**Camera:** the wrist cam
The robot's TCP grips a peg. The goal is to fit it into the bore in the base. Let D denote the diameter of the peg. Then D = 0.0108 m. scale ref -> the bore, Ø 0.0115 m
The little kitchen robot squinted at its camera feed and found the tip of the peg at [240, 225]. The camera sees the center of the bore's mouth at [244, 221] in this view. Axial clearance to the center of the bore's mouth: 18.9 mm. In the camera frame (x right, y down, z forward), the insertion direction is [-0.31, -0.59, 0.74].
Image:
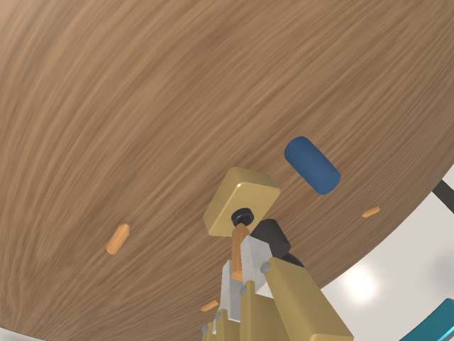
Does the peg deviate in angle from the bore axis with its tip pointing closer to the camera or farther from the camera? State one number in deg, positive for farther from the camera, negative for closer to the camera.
13

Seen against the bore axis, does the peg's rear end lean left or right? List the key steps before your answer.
Tip at [240, 225]
30 mm back along its center line: [241, 264]
If it were straight, that would be at [260, 265]
The difference has a component of 16.2 px left
At about 1.85 px/mm, that's 16.2 / 1.85 = 8.8 mm
Its rear end leans asin(8.8 / 30) = 17° that way, so its tip points right
Answer: Left

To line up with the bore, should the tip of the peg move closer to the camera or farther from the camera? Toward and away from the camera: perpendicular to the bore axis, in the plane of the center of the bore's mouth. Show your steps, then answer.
Tip at [240, 225], bore at [244, 221]
Gap along the axis ≈ 18.9 mm
Pushed straight in, it lands at [231, 204]
Its miss has a component of 20.9 px closer to the camera
Scale that way ≈ 0.85 px/mm
Offset = 20.9 / 0.85 = 24.6 mm
Answer: Farther
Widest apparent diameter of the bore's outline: 15 px
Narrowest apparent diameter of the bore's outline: 9 px
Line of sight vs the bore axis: 55 degrees
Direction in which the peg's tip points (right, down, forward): [0.03, -0.53, 0.85]
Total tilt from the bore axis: 21 degrees
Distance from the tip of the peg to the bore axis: 24.9 mm
